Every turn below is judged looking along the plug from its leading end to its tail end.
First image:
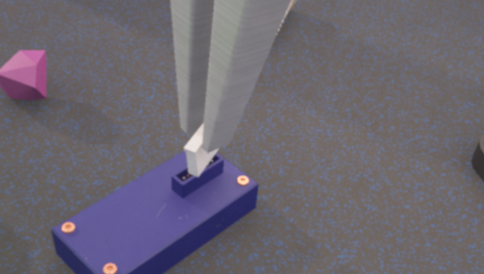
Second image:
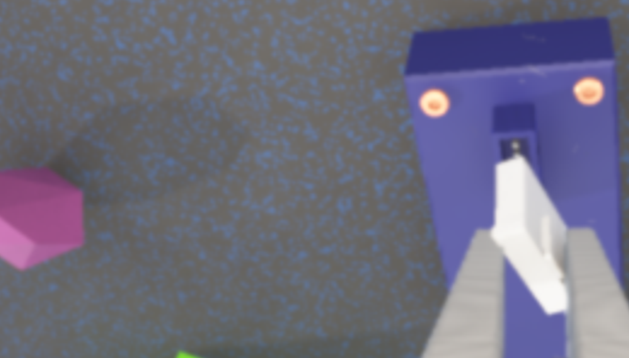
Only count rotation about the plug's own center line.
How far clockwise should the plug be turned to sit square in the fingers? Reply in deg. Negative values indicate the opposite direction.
-23
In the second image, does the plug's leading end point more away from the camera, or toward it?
Away
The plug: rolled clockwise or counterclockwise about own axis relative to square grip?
Clockwise
